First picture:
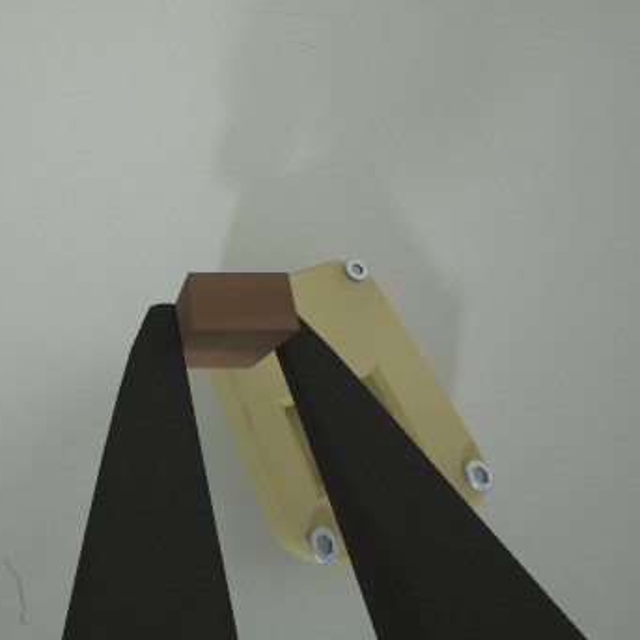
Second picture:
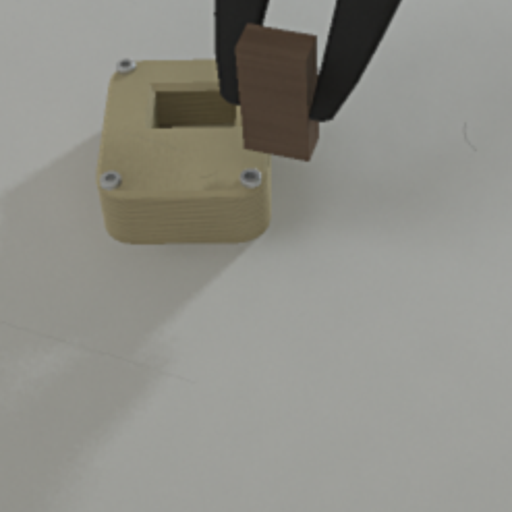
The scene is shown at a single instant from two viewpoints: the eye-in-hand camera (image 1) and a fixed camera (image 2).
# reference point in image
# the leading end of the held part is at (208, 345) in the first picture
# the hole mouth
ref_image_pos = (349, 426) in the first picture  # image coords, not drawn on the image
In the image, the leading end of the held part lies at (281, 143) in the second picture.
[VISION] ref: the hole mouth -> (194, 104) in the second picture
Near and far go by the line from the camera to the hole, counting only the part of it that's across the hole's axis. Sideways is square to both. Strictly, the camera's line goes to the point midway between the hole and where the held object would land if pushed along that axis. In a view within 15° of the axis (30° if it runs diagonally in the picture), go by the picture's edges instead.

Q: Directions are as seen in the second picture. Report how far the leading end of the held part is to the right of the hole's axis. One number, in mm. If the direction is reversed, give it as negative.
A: 27

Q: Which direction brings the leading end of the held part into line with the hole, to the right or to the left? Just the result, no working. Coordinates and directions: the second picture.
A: Left

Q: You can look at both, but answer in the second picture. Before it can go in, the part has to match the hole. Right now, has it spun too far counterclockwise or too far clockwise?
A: clockwise

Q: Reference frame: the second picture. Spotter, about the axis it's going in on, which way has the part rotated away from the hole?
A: Clockwise

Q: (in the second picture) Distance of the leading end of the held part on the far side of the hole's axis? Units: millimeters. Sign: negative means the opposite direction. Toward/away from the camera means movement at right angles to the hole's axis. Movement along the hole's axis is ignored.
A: -29

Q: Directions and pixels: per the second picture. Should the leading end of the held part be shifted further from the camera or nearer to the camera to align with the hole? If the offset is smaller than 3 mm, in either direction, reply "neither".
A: Further
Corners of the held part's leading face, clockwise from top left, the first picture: (167, 322), (244, 322), (251, 368), (170, 368)
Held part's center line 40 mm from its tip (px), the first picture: (241, 301)
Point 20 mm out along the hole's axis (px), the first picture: (381, 417)
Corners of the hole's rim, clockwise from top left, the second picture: (154, 87), (236, 85), (235, 122), (151, 123)
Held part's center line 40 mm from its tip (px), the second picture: (276, 44)
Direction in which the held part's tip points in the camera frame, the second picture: [0.05, 0.71, 0.70]
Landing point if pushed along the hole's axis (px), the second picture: (282, 163)
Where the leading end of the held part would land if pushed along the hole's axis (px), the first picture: (202, 352)
